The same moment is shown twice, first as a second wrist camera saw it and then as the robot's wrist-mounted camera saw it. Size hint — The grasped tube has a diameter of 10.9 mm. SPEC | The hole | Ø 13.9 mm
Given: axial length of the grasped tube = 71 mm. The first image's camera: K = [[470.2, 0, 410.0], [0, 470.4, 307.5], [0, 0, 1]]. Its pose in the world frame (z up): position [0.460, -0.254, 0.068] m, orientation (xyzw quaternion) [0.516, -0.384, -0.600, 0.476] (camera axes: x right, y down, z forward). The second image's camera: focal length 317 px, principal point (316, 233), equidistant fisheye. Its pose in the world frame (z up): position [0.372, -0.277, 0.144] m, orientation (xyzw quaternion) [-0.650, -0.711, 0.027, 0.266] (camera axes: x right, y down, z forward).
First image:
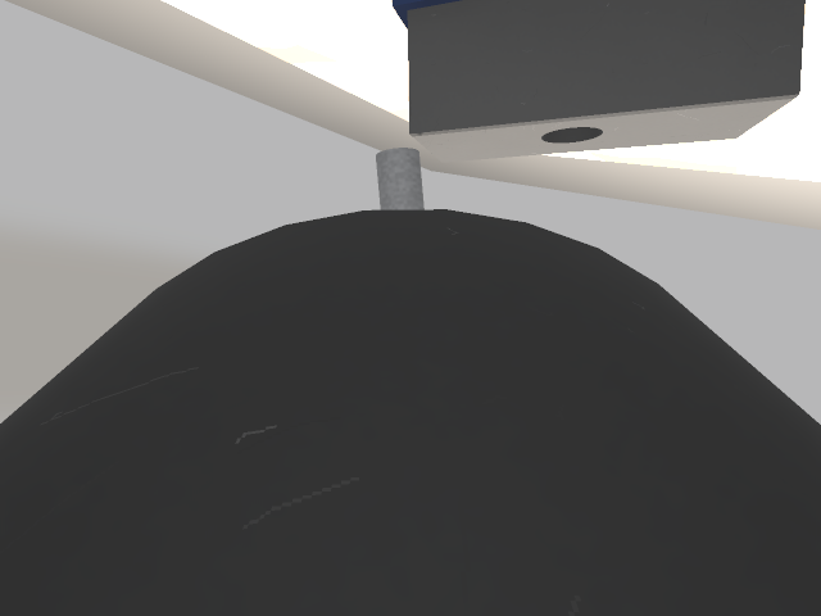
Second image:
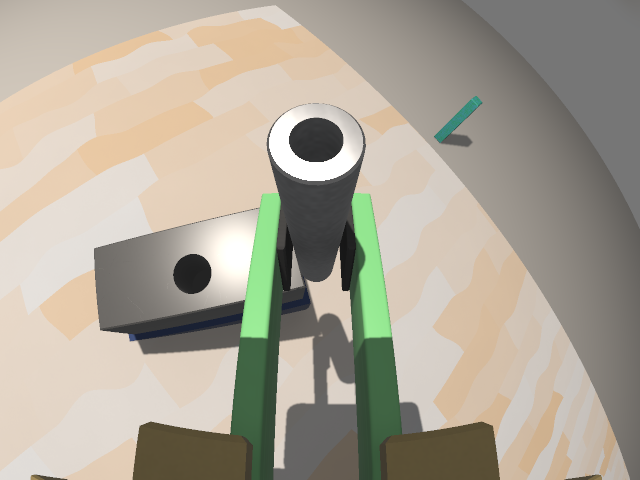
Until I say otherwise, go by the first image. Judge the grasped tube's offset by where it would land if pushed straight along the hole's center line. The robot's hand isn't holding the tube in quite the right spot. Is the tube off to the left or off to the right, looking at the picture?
It's off to the left.
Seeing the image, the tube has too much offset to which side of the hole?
The left
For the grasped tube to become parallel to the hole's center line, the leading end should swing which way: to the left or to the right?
right
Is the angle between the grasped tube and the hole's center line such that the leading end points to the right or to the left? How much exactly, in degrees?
5° left
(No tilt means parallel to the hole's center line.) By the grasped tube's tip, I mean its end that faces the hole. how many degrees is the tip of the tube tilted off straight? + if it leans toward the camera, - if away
-2°
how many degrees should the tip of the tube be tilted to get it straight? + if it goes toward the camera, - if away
+2°
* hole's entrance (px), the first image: (571, 135)
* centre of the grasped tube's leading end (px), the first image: (397, 154)
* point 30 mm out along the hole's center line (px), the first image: (569, 263)
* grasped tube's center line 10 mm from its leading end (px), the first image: (401, 195)
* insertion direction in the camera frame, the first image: [-0.02, -1.00, -0.09]
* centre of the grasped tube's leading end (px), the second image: (316, 265)
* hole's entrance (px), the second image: (192, 273)
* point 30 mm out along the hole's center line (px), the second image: (157, 247)
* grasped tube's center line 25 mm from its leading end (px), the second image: (316, 246)
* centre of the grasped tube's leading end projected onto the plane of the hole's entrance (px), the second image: (315, 267)
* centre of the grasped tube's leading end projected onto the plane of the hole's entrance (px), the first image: (397, 143)
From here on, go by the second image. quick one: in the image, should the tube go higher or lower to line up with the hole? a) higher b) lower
b
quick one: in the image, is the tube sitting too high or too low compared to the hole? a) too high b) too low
a
